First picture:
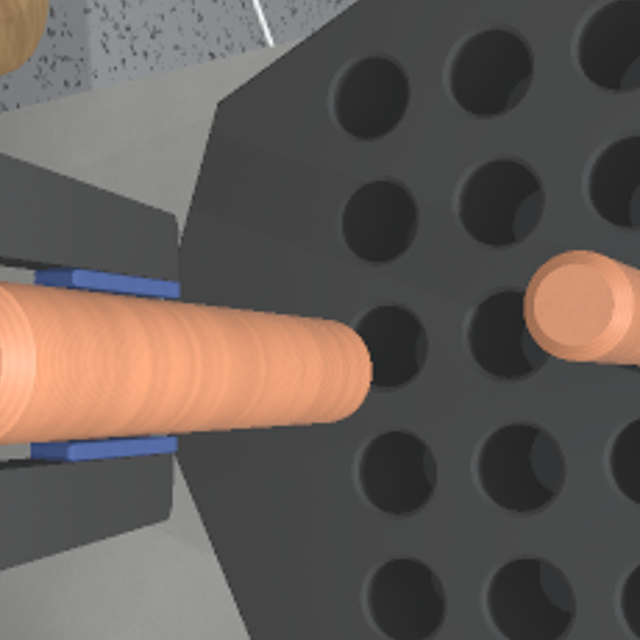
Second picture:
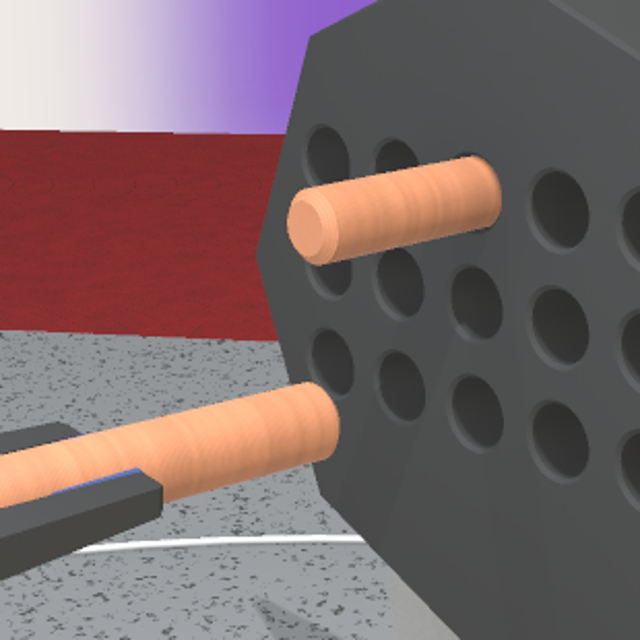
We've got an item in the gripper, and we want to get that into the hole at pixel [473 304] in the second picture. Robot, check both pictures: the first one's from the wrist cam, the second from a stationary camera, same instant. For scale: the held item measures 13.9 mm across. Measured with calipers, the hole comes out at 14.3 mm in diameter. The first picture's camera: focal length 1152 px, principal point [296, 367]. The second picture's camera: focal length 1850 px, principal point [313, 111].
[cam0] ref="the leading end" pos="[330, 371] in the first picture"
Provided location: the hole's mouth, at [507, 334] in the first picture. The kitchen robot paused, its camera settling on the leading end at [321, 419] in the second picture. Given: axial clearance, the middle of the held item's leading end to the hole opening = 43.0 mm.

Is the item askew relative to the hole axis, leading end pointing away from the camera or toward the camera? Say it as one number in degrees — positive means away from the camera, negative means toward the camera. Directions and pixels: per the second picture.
1
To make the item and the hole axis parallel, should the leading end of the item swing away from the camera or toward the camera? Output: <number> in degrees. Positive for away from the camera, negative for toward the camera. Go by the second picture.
-1
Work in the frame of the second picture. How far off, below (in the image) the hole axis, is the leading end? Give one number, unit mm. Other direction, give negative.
13
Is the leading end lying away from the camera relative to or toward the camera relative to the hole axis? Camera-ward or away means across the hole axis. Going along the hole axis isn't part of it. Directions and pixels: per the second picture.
toward
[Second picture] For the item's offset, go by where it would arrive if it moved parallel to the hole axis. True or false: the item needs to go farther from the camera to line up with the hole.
True
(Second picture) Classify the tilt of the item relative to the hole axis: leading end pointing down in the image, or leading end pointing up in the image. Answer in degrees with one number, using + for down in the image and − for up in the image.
2
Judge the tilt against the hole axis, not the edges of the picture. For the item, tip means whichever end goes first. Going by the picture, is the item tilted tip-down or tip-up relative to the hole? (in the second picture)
tip-down
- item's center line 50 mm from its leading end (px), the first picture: [113, 365]
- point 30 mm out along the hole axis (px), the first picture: [440, 326]
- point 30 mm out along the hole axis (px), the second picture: [355, 335]
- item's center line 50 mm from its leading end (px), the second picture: [81, 480]
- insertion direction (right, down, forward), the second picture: [0.77, -0.13, 0.62]
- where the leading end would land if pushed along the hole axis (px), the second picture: [494, 367]
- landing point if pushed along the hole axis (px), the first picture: [444, 373]
